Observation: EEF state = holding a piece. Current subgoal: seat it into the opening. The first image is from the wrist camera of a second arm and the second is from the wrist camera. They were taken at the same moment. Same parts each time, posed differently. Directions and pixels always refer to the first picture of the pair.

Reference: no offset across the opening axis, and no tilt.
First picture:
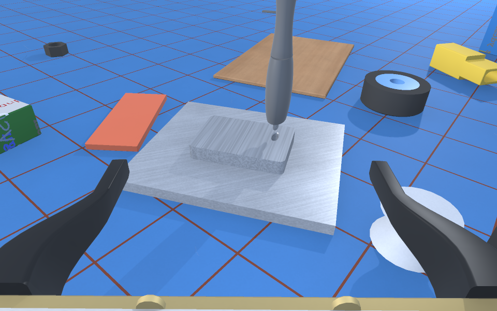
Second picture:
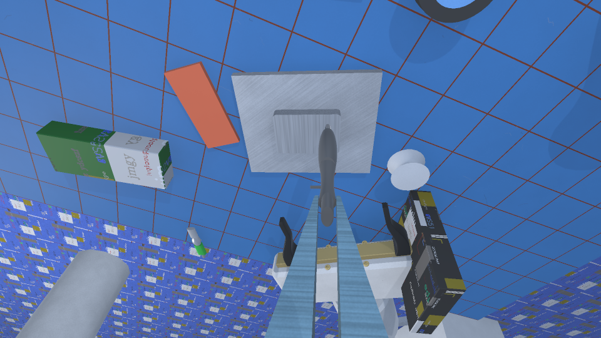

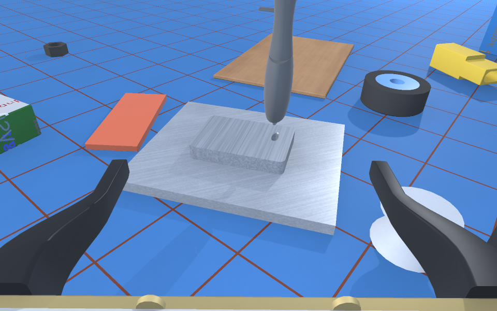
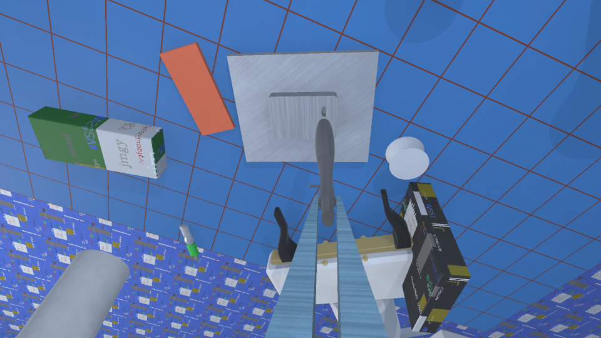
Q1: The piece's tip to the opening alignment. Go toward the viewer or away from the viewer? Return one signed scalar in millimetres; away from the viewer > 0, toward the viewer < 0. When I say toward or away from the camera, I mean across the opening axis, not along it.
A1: +2.7
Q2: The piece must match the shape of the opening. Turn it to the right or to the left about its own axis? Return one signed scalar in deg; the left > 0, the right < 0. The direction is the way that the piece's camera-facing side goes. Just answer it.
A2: +1
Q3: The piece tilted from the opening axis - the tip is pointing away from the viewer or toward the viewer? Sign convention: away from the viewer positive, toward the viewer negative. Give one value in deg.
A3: +13
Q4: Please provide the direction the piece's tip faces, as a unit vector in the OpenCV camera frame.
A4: [-0.01, 0.68, 0.73]

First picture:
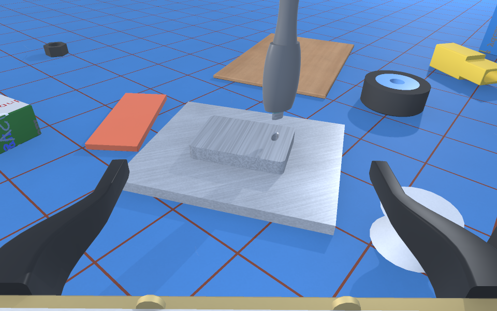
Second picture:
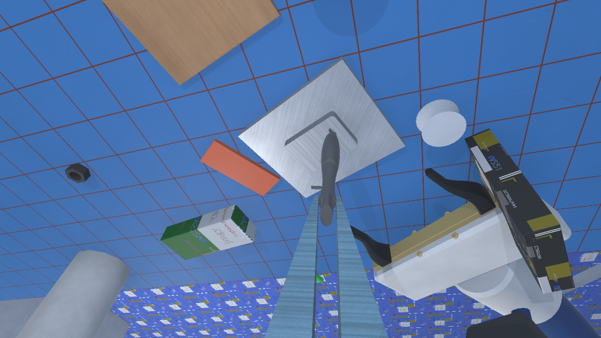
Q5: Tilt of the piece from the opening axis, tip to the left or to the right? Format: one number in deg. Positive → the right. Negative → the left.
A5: -1
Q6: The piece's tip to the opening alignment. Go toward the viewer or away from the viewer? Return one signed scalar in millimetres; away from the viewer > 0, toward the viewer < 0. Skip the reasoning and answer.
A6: -1.7
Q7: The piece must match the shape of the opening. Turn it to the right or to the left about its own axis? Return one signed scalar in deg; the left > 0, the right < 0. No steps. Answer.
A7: -37
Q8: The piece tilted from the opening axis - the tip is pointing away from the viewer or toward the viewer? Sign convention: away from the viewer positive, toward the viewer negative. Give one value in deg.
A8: -4
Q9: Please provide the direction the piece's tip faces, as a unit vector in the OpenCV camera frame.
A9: [-0.05, 0.86, 0.50]

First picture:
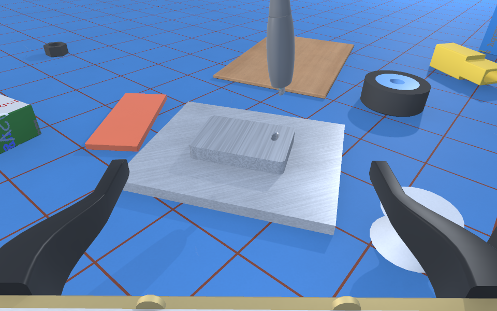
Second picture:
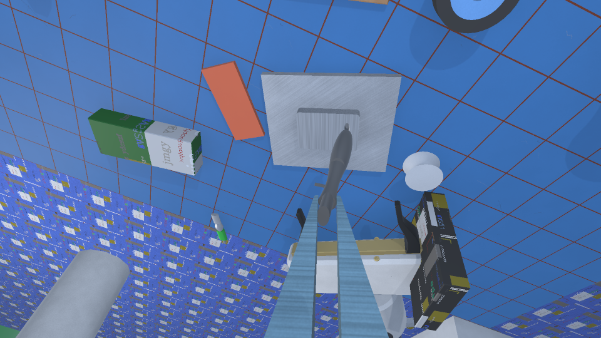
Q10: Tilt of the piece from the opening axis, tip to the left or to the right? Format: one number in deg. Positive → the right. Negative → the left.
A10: +6
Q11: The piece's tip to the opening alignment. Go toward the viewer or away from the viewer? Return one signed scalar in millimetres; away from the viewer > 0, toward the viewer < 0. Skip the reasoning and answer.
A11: -7.4
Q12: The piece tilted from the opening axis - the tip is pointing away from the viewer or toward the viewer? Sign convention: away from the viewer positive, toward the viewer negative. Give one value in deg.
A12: -1
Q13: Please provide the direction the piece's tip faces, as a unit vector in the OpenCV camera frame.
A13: [0.07, 0.84, 0.53]

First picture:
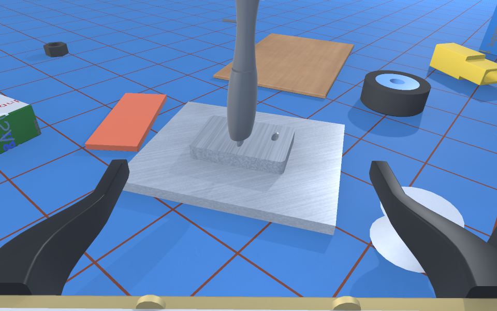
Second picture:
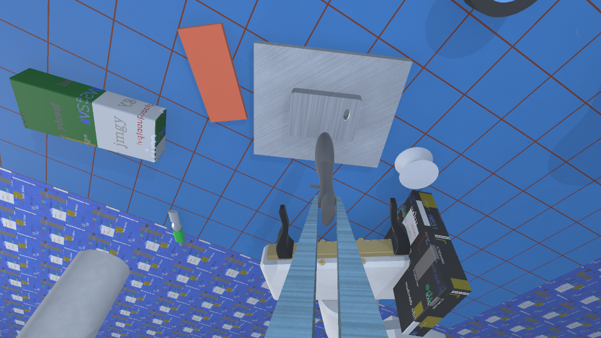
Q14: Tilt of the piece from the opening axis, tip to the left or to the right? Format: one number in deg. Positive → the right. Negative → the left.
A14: -2
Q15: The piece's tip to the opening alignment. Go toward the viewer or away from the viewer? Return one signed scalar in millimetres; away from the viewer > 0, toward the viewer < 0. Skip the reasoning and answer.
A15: +14.7
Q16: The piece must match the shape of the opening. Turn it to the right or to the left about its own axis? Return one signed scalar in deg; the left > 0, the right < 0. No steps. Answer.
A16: -2
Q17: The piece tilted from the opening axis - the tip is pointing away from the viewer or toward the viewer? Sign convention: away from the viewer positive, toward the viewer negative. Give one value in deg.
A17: -2
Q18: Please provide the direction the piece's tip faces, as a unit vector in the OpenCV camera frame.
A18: [-0.06, 0.84, 0.54]

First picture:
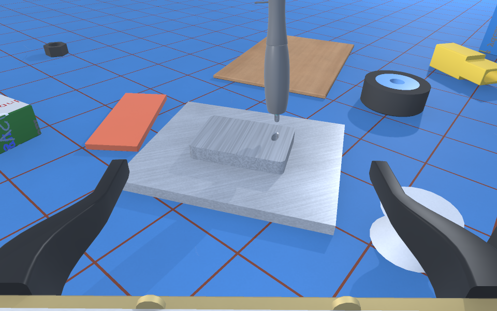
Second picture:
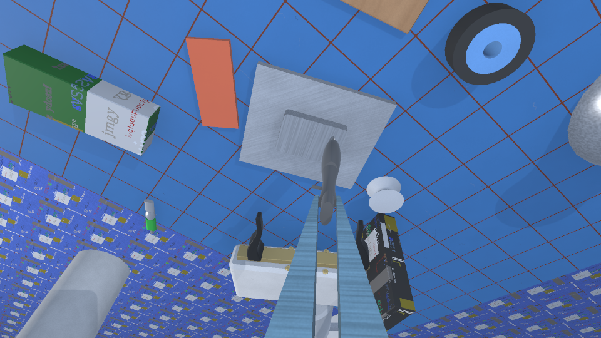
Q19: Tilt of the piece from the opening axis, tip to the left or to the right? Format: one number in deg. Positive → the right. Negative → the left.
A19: +4
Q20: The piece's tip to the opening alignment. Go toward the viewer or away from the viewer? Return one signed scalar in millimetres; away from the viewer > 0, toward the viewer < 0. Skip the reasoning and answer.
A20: -1.8
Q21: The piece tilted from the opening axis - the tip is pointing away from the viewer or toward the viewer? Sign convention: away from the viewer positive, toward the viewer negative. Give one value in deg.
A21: -8
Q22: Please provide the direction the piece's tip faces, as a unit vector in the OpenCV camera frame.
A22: [0.04, 0.90, 0.43]
